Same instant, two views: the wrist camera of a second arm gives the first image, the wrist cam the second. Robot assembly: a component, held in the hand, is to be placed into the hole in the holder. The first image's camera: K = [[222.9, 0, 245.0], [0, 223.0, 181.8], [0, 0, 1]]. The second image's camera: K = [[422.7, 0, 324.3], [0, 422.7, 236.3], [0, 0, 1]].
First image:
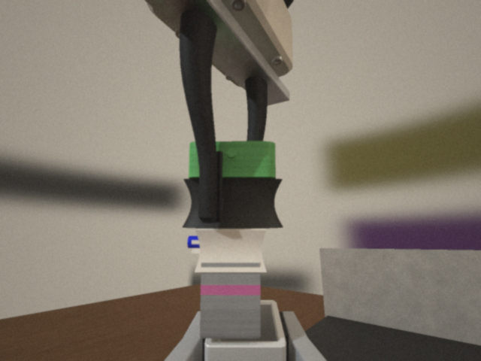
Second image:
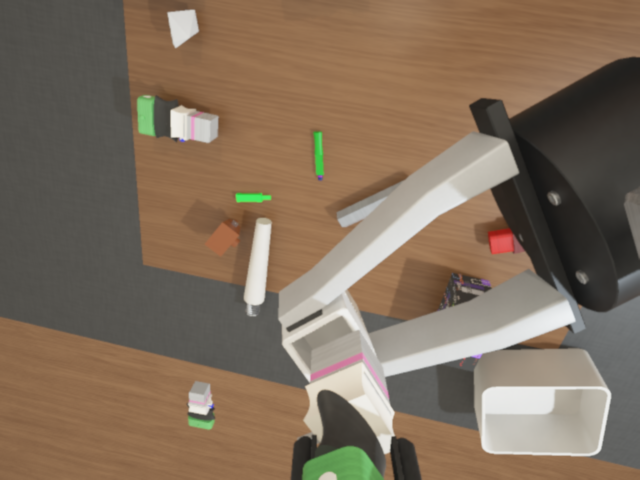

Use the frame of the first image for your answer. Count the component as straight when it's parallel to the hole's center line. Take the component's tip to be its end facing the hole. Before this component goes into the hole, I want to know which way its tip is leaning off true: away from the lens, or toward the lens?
Toward the lens

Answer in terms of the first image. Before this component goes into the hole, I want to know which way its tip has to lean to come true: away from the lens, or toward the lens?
Away from the lens

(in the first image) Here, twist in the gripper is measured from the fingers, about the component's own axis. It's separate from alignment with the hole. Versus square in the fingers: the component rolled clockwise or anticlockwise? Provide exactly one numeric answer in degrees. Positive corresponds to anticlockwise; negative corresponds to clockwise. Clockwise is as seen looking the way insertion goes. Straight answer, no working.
30

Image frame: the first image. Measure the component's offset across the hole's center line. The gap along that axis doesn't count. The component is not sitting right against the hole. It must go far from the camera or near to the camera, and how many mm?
Far from the camera, by 4 mm.

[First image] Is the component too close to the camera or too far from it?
Too close
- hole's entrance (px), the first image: [245, 319]
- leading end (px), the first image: [232, 323]
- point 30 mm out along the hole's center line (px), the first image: [245, 244]
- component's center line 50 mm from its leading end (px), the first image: [232, 190]
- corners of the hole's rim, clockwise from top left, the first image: [220, 303], [270, 303], [277, 339], [213, 339]
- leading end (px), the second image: [347, 357]
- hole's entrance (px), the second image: [330, 351]
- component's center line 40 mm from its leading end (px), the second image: [353, 446]
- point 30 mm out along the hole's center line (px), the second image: [342, 407]
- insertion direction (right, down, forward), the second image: [-0.11, -0.33, 0.94]
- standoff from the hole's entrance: 1 mm
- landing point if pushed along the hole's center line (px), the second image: [347, 355]
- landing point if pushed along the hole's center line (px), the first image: [232, 326]
